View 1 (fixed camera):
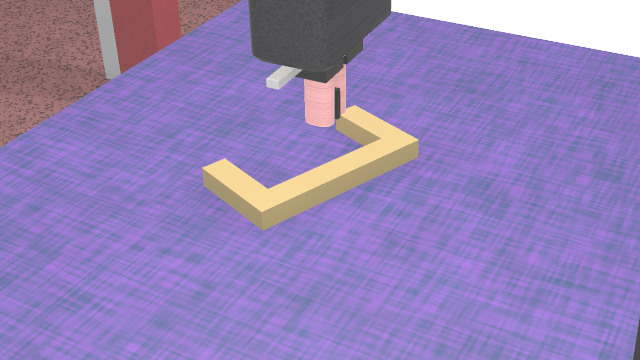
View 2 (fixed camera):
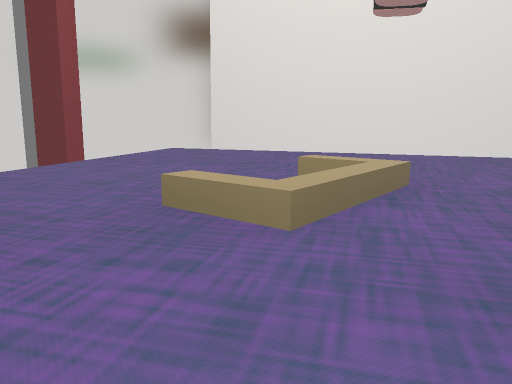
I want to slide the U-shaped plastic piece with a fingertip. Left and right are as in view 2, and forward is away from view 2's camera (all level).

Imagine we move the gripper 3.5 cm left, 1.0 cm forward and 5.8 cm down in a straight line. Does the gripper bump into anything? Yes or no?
No
